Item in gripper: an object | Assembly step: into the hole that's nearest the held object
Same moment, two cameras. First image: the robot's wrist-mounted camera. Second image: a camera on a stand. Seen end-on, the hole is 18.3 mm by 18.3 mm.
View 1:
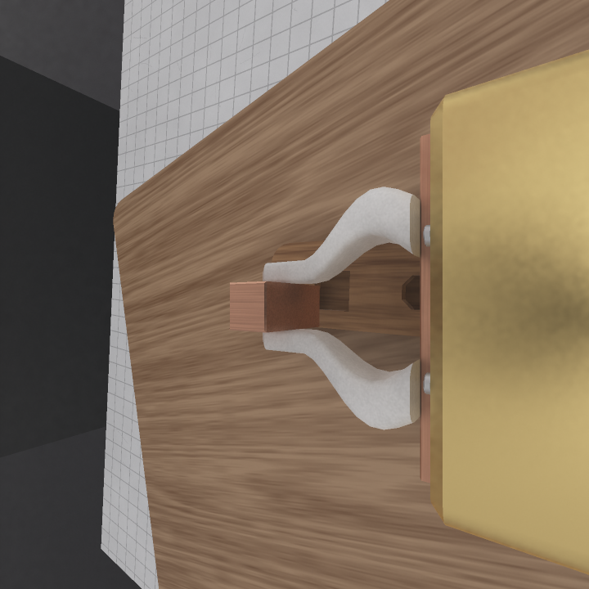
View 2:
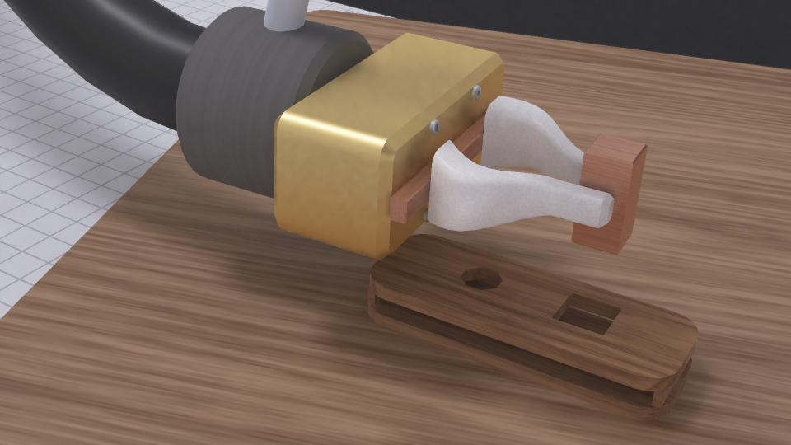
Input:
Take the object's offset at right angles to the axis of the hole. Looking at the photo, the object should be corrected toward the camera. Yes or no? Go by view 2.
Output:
Yes

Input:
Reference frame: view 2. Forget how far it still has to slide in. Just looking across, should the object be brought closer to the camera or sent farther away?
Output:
closer

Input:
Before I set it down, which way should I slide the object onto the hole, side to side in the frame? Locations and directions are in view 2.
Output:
Left
